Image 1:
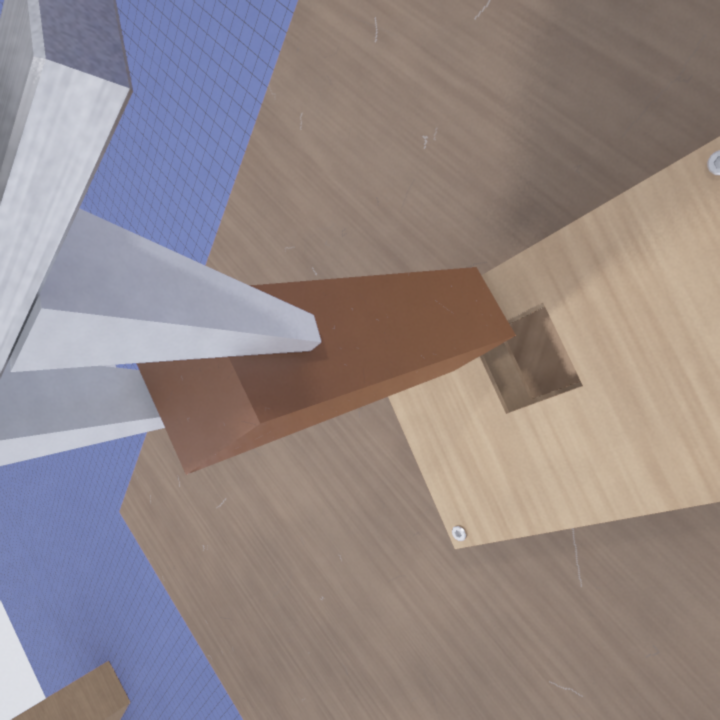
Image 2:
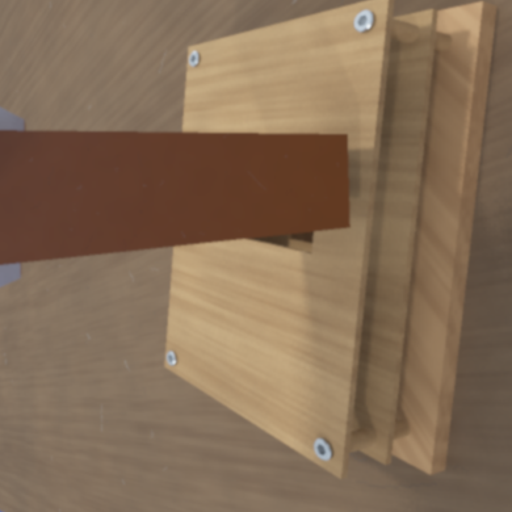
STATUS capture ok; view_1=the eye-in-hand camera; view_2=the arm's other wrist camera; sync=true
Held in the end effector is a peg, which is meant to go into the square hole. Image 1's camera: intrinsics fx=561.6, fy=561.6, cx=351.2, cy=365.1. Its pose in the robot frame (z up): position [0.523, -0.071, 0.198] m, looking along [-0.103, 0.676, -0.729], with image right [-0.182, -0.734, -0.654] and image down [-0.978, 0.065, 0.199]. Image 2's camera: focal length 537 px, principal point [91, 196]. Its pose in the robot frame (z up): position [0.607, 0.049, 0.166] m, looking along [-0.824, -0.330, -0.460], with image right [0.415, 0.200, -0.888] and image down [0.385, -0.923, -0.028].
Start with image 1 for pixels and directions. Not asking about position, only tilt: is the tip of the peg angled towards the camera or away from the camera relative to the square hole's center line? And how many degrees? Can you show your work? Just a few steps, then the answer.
Tip at [465, 320]
50 mm back along its center line: [368, 344]
If it were straight, that would be at [357, 350]
The difference has a component of 11.8 px towards the camera
At about 3.21 px/mm, that's 11.8 / 3.21 = 3.7 mm
Its rear end leans asin(3.7 / 50) = 4° that way, so its tip points away from the camera
Final answer: Away, 4 deg
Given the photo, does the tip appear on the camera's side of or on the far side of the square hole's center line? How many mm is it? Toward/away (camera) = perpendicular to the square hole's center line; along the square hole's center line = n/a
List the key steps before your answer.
Image 1: tip at [465, 320], square hole at [523, 360]
Image 2: tip at [310, 181], square hole at [280, 203]
Let g be the gap along the axis, d the offset away from image 1's camera, and s the offset downward in image 1
s ≈ -17.3 mm
In image 1 it looks 10.2 mm out along the axis: 0.45 g + 0.89 d + 0.1 s = 10.2
In image 2 it looks -7.5 mm out along the axis: 0.69 g - 0.12 d + 0.72 s = -7.5
Solving: g = 8.7 mm, d = 9.0 mm
Final answer: Far side, 9.0 mm
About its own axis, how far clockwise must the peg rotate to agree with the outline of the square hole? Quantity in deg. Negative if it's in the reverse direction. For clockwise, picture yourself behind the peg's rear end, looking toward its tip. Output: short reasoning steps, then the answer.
Across its tip, its midline runs from [446, 287] to [483, 354]
Matched to the square hole, that would run from [449, 286] to [481, 355]
So it's rolled about 5° counterclockwise
Final answer: 5
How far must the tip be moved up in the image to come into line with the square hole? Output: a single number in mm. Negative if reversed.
-17.3
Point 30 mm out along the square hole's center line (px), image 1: [474, 382]
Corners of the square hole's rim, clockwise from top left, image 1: [470, 338], [543, 302], [583, 386], [506, 414]
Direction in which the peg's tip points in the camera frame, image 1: [0.61, -0.17, 0.78]
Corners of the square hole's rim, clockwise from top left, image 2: [252, 158], [320, 161], [311, 254], [245, 239]
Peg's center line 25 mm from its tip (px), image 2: [238, 185]
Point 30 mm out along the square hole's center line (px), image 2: [201, 200]
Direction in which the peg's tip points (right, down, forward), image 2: [0.89, -0.05, 0.45]
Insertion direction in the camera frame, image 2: [0.89, 0.03, 0.46]
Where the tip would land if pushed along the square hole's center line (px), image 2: [333, 183]
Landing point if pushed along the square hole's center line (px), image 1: [479, 316]
